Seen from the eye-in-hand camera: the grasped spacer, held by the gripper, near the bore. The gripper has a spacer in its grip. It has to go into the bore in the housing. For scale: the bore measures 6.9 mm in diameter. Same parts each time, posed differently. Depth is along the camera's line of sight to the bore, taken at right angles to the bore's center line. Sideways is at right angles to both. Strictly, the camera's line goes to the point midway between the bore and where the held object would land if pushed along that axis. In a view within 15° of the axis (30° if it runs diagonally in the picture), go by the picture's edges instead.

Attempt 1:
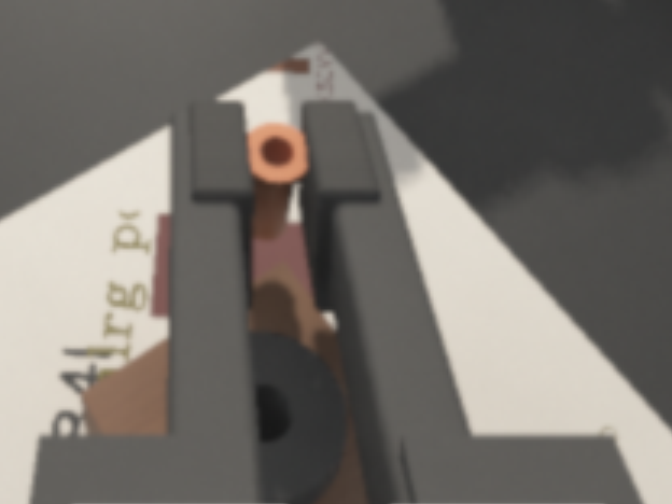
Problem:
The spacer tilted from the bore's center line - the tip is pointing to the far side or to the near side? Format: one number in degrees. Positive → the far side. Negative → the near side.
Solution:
-1
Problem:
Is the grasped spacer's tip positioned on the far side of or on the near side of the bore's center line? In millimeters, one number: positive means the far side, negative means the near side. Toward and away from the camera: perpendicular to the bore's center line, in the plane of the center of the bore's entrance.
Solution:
25.5
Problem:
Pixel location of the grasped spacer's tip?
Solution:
[264, 219]

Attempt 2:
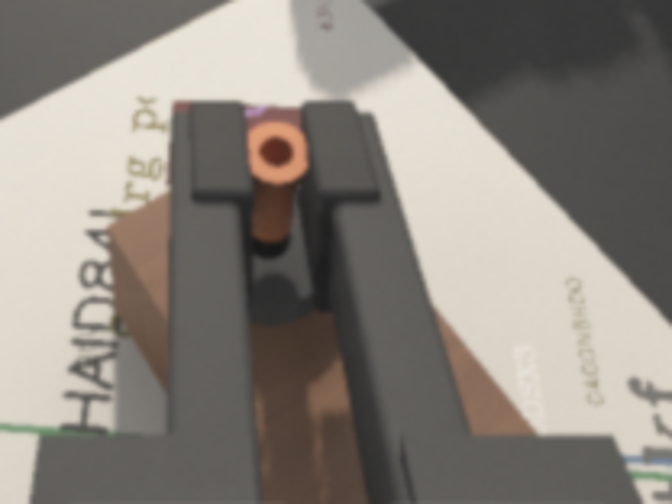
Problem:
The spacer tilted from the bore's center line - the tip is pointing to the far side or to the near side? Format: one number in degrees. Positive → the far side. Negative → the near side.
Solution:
0
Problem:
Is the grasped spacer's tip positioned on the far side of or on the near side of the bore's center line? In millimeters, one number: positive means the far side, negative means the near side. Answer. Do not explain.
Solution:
0.1
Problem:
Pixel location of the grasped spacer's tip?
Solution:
[269, 219]

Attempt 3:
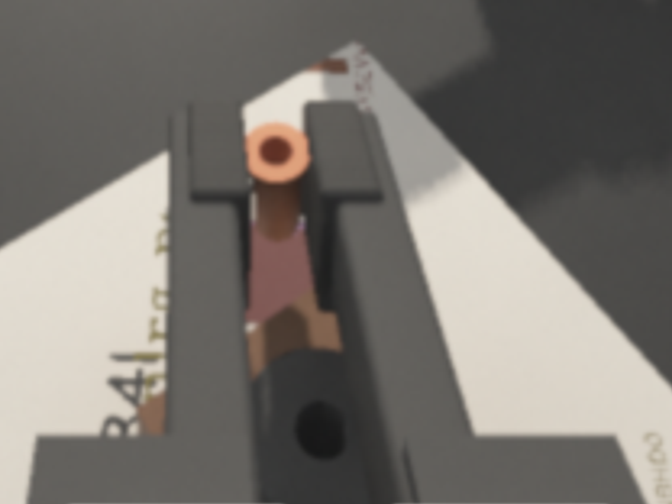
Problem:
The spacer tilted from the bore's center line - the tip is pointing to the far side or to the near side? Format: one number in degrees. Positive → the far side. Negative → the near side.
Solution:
-2
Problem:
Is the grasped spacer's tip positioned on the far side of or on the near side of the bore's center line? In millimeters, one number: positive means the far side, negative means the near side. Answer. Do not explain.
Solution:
25.0
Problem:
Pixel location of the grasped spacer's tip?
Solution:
[277, 220]

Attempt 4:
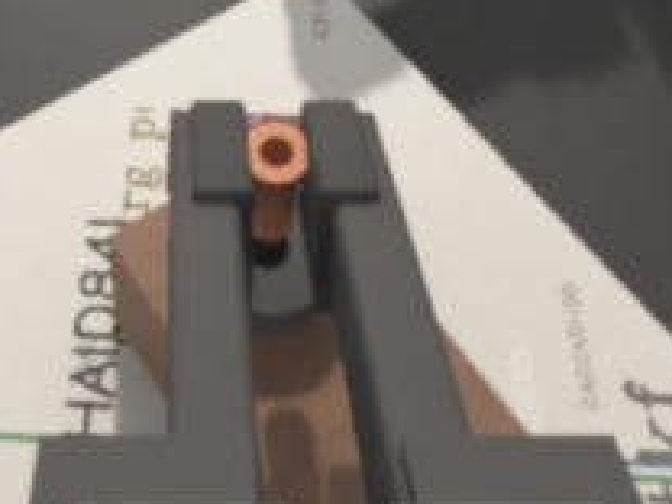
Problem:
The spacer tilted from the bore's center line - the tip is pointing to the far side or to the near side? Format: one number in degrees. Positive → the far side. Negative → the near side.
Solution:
0
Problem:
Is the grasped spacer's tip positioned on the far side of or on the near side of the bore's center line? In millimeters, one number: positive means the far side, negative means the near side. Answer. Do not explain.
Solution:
0.0
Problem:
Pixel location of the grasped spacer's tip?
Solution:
[269, 219]

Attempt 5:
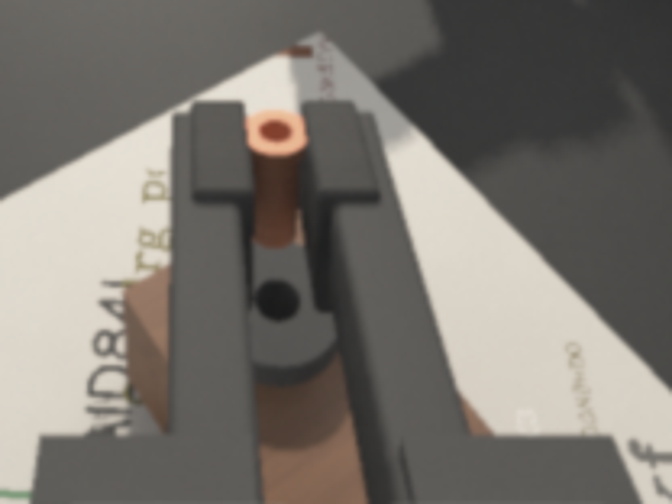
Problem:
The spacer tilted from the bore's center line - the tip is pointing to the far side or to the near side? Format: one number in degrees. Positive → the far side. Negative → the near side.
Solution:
-13
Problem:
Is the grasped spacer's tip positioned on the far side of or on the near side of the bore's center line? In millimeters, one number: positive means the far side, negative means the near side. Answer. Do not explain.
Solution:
-1.5
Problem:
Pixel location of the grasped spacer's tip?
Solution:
[273, 231]

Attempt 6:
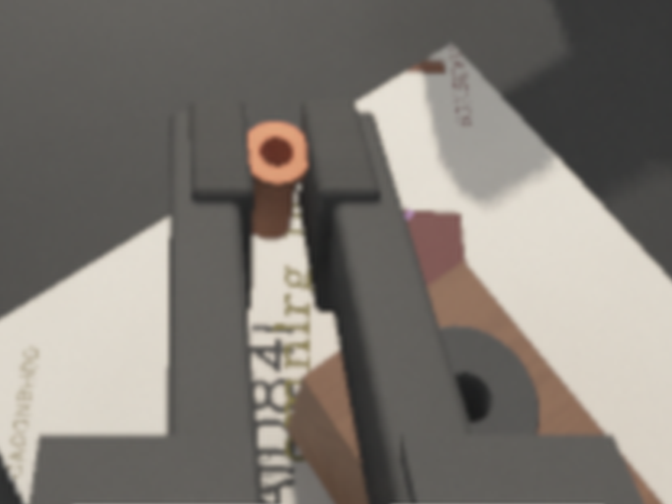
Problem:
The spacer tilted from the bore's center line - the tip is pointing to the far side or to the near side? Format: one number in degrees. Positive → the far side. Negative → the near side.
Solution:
-3
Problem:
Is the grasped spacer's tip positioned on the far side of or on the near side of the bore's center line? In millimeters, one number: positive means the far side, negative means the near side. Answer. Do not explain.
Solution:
1.0
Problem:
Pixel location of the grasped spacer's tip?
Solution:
[269, 219]

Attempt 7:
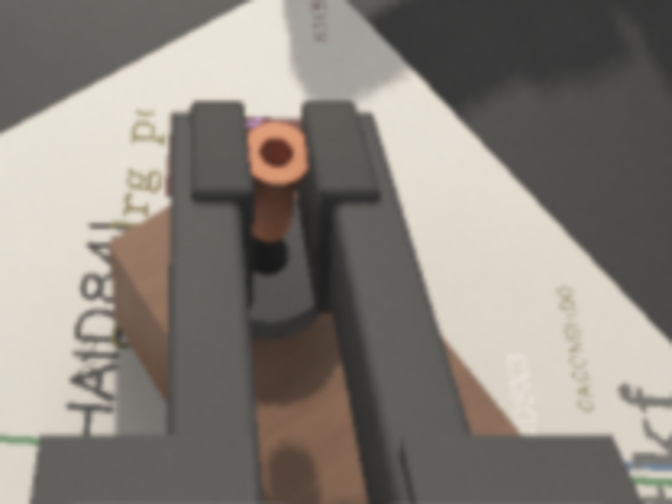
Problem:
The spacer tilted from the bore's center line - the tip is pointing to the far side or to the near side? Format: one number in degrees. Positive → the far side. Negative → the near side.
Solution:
0
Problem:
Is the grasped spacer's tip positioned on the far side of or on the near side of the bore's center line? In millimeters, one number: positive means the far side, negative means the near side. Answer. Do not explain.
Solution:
0.1
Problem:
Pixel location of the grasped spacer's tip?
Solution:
[269, 219]

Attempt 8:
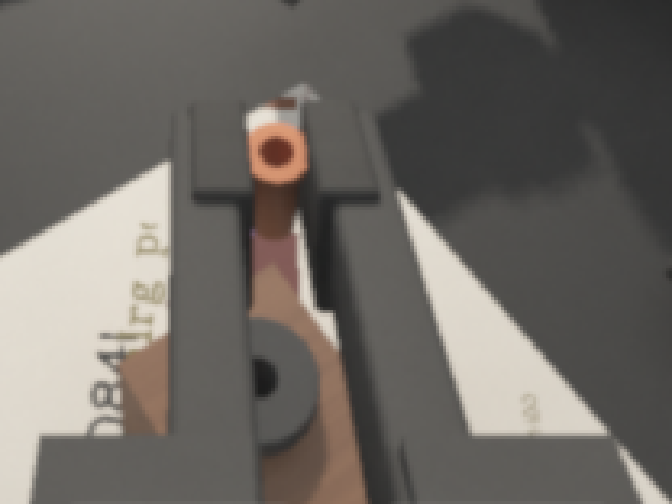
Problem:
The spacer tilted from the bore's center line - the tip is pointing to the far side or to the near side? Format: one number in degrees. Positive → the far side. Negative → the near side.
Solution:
1
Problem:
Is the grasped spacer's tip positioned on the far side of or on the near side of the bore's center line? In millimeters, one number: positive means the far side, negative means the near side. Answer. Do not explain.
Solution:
2.9
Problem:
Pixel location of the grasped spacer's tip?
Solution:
[273, 219]
